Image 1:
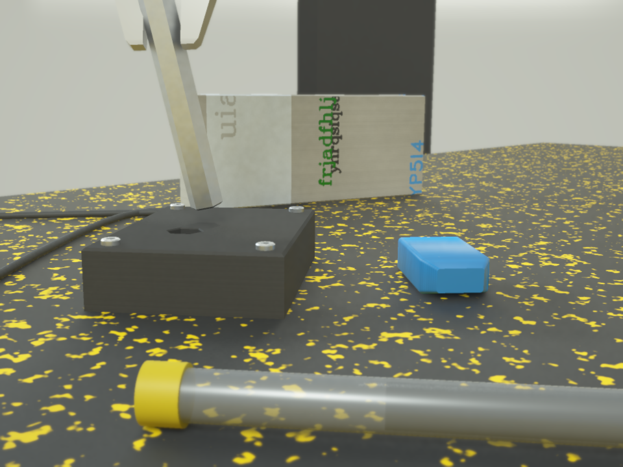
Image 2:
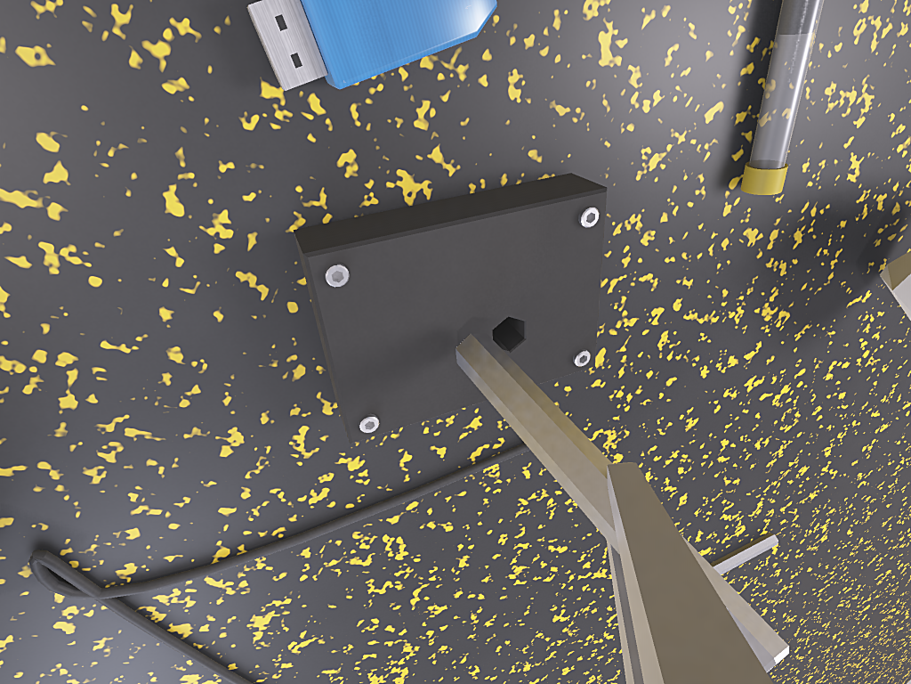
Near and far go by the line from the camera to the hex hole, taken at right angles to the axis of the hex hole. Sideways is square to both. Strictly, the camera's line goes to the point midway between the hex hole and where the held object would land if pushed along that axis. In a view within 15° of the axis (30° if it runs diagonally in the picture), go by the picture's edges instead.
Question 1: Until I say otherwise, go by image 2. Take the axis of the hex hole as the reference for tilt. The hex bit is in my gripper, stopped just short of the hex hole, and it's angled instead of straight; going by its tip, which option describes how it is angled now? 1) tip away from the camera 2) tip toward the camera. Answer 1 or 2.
2

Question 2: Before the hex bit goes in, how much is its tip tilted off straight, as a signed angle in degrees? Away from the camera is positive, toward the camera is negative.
-13°

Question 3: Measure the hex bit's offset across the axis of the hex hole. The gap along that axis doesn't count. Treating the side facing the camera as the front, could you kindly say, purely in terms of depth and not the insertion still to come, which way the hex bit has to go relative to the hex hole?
Toward the back

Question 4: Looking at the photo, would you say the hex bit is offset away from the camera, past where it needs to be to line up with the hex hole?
No

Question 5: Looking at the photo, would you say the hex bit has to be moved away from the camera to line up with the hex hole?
Yes

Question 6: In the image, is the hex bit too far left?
Yes

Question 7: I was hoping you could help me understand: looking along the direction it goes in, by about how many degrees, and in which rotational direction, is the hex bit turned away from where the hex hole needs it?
5° counterclockwise

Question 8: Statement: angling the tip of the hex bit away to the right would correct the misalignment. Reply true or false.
true

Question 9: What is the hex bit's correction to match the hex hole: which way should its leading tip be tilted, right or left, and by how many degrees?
Right, 2 degrees

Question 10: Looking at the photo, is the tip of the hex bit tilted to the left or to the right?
To the left.
